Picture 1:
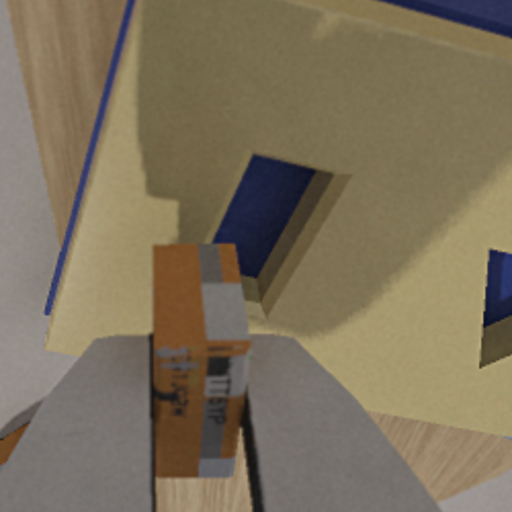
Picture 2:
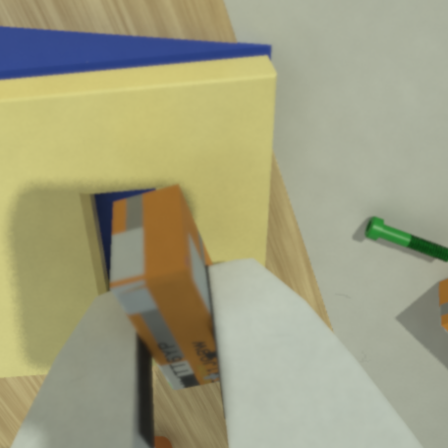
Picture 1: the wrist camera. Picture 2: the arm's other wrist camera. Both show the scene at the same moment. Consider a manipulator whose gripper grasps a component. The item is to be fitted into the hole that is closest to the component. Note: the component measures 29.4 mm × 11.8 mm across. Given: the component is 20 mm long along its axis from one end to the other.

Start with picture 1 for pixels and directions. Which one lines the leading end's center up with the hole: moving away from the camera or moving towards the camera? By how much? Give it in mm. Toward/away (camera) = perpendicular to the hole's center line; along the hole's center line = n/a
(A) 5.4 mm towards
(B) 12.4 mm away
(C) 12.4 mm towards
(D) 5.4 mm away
A
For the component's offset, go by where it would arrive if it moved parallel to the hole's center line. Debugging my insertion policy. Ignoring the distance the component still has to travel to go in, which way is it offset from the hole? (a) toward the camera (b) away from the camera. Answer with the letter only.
b
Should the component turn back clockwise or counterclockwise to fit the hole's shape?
clockwise
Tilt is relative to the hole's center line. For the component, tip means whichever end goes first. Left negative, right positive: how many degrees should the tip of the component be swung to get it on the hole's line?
2°
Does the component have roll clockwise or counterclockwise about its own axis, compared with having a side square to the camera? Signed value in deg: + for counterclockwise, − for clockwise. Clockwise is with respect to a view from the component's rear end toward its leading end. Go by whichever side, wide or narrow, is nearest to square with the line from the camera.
-5
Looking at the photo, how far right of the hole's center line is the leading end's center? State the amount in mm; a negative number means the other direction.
-11.5
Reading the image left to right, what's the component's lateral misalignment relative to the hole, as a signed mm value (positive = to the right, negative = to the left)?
-11.5 mm
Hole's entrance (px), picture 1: [257, 243]
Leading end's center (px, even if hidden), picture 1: [189, 310]
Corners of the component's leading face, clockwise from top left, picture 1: [157, 244], [228, 244], [216, 366], [156, 366]
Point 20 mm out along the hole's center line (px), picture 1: [271, 344]
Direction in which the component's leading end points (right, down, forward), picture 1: [0.00, -0.62, 0.78]
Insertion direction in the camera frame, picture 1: [0.03, -0.66, 0.75]
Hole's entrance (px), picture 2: [130, 253]
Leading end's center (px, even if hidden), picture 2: [172, 245]
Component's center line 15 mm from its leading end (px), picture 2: [177, 312]
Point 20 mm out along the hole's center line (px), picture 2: [132, 331]
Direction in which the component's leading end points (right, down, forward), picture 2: [0.00, -0.62, 0.78]
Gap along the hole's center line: 8.6 mm
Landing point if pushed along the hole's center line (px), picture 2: [168, 216]
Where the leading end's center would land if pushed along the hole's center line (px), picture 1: [188, 270]
